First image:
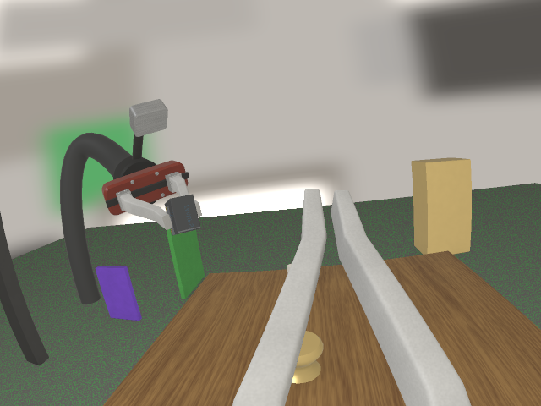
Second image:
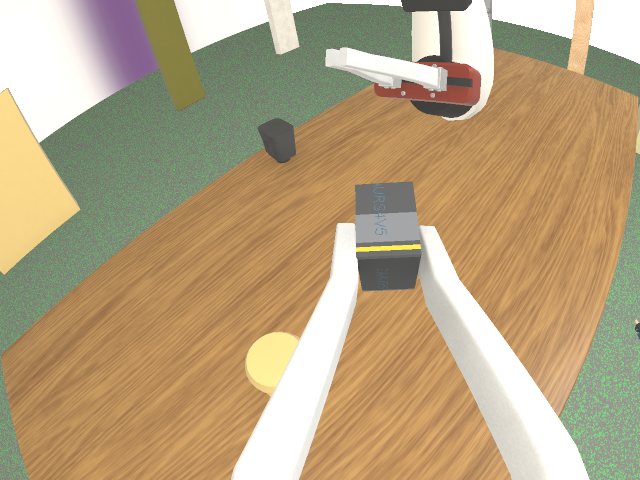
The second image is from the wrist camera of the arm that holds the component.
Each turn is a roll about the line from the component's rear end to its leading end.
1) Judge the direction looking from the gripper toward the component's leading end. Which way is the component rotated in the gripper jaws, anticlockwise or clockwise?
anticlockwise
